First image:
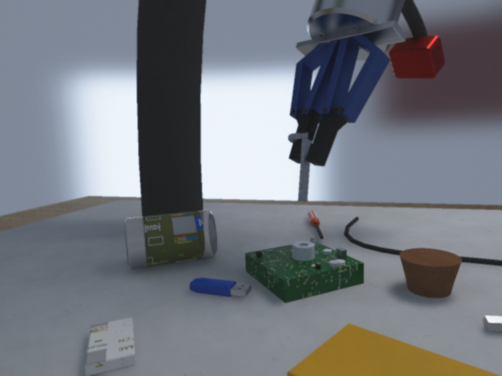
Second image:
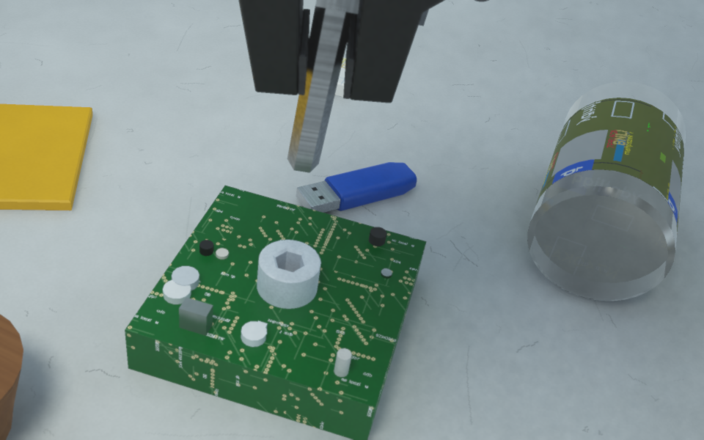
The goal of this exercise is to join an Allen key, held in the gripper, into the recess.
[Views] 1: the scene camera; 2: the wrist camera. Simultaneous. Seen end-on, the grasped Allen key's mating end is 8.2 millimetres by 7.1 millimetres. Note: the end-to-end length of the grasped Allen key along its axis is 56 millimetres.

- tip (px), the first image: [302, 201]
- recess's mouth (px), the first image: [303, 244]
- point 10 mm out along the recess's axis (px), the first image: [303, 232]
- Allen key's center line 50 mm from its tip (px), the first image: [306, 139]
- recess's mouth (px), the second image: [290, 259]
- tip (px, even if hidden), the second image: [302, 162]
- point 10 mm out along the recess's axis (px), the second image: [292, 233]
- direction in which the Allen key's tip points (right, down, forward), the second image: [-0.19, 0.61, 0.77]
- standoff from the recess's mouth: 35.1 mm
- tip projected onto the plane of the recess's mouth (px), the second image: [291, 261]
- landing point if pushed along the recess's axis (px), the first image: [303, 243]
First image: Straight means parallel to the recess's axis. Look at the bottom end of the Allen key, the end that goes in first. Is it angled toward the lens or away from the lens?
toward
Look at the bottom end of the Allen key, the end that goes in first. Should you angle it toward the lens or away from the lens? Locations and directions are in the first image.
away
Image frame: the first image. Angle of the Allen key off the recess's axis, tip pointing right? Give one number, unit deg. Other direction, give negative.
-5
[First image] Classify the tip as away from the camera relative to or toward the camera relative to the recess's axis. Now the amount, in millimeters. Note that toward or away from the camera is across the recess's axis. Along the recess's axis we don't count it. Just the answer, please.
away, 0.9 mm
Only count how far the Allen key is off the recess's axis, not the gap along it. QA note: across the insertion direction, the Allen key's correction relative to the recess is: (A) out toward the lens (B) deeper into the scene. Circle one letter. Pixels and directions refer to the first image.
A
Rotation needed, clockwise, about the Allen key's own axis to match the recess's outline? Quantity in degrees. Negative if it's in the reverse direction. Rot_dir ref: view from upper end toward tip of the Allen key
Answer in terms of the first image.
15
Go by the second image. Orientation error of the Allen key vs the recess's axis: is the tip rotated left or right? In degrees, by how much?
left, 4°
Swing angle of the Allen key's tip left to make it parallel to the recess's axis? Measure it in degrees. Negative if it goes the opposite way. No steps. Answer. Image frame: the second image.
-4
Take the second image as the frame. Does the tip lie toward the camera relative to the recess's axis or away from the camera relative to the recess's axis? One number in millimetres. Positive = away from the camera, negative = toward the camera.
-0.8
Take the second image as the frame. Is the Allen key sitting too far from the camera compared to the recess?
No
